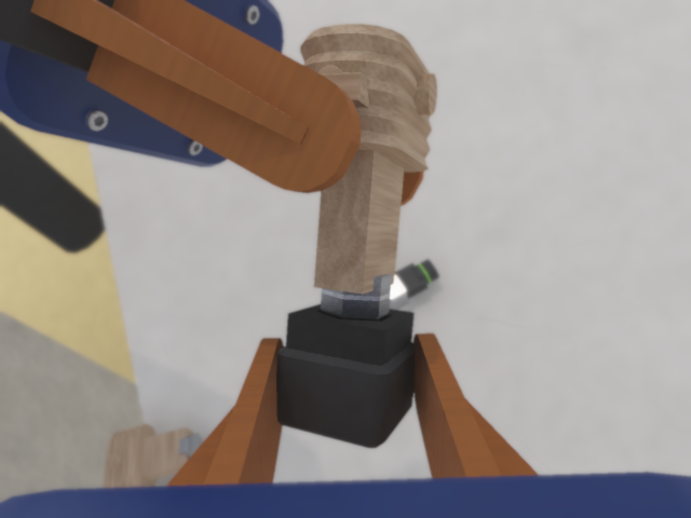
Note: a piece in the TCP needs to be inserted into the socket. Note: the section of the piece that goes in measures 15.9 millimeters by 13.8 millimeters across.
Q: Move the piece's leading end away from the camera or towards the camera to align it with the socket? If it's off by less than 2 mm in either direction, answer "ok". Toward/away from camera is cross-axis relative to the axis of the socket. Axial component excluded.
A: ok
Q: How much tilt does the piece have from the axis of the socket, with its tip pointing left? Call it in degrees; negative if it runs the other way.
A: 0
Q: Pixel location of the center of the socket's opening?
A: (354, 313)
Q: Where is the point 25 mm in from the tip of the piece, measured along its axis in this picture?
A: (363, 202)
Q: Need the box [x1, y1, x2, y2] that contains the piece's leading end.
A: [323, 306, 386, 319]
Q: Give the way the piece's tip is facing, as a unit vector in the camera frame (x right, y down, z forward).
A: [-0.08, 0.99, 0.07]
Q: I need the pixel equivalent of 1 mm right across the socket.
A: 4.4
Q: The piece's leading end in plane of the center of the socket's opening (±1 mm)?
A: yes
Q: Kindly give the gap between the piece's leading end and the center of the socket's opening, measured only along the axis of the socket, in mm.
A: 0.1
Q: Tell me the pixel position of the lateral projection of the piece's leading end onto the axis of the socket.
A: (354, 312)
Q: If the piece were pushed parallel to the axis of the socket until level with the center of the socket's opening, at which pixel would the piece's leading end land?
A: (354, 313)
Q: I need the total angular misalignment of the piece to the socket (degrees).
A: 0
